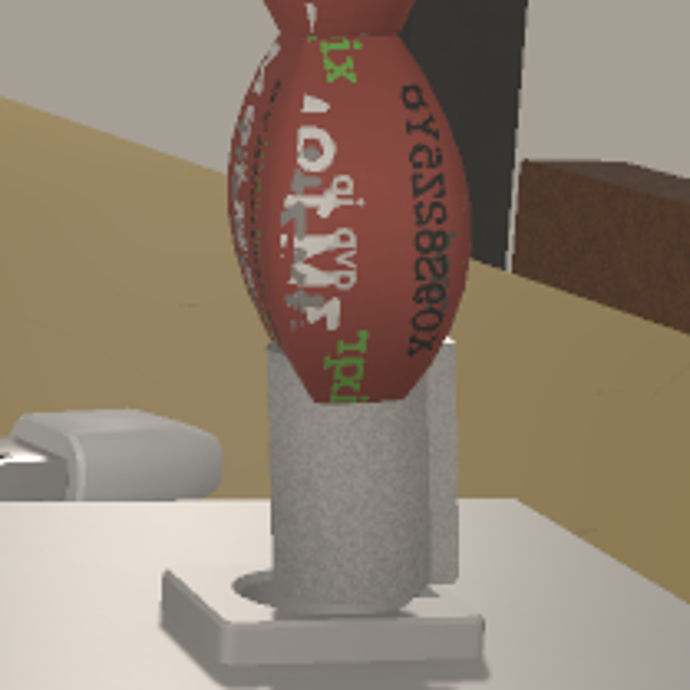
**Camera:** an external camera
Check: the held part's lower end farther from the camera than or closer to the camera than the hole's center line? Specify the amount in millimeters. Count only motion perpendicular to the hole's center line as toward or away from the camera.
Closer, 4.0 mm
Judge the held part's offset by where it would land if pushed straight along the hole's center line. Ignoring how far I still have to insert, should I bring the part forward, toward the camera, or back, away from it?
I should bring it back.
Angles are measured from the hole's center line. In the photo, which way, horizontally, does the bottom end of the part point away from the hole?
Right
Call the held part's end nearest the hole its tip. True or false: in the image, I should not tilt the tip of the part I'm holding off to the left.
False
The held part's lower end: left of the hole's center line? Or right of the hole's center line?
Right
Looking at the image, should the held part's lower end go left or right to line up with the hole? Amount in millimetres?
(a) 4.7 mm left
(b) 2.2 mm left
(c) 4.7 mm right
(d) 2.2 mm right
b
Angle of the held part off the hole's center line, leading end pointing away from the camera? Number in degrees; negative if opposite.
0
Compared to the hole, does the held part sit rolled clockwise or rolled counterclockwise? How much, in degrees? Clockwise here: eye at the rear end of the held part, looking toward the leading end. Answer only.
Clockwise, 10 degrees
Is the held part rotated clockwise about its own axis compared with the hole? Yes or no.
Yes
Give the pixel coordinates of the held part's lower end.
(352, 585)
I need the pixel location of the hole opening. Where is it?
(322, 590)
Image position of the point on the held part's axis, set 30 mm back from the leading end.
(343, 178)
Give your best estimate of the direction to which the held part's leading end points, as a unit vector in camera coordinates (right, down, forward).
[0.02, 0.99, 0.13]
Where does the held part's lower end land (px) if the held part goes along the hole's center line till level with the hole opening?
(350, 606)
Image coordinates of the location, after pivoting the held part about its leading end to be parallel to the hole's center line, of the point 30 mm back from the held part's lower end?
(383, 179)
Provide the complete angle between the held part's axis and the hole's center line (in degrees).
6 degrees
